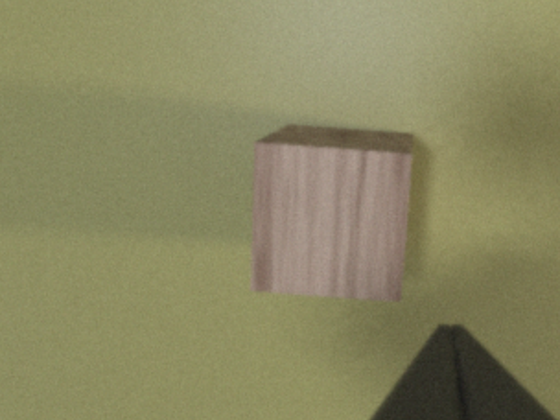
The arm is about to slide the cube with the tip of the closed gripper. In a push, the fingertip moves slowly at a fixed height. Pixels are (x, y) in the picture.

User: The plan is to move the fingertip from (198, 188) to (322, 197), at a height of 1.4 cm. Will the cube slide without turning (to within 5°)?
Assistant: Yes
